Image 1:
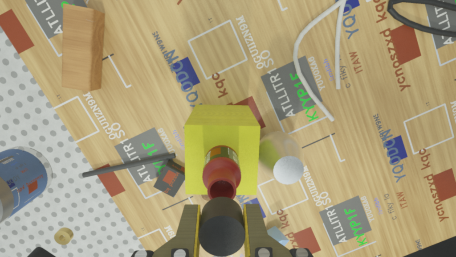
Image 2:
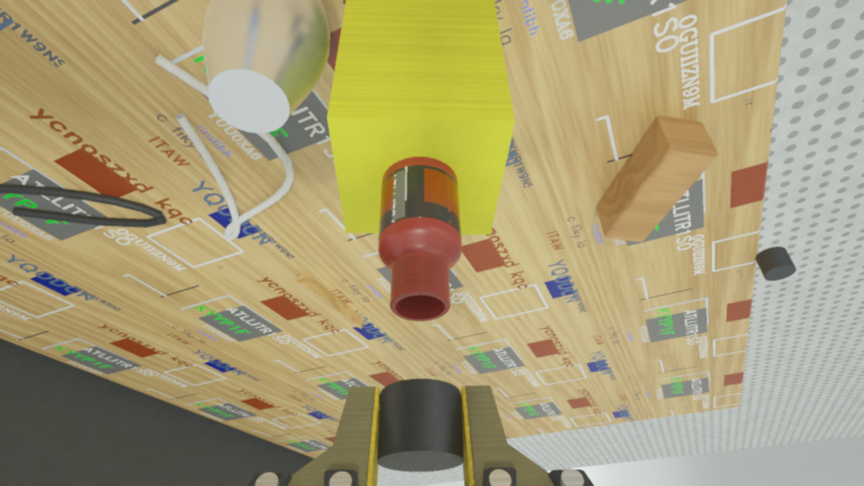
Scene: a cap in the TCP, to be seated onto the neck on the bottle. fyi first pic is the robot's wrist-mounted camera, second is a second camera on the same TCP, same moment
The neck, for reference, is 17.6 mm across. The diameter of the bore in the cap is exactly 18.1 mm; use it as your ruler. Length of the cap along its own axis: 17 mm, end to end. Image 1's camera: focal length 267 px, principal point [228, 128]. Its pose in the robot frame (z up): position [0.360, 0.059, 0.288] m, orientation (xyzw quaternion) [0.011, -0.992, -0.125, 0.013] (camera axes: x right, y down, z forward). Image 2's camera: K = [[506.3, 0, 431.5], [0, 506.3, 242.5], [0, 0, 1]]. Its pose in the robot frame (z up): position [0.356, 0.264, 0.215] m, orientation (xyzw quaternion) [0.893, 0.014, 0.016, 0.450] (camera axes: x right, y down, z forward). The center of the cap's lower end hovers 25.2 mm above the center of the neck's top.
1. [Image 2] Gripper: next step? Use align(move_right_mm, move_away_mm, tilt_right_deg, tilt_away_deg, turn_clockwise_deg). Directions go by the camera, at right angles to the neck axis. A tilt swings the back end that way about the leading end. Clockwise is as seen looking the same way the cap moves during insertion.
align(0.0, 0.0, 0, 0, 0)
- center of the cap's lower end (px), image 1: [221, 215]
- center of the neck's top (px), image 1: [221, 191]
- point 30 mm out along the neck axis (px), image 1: [221, 220]
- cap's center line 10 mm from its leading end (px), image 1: [221, 227]
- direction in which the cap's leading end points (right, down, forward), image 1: [-0.02, -0.24, 0.97]
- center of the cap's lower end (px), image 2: [420, 393]
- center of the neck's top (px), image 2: [420, 307]
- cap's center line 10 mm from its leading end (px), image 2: [420, 432]
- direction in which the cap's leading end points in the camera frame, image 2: [-0.01, -0.81, 0.59]
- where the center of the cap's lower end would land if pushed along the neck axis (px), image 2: [420, 307]
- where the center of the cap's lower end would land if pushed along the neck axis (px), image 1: [221, 191]
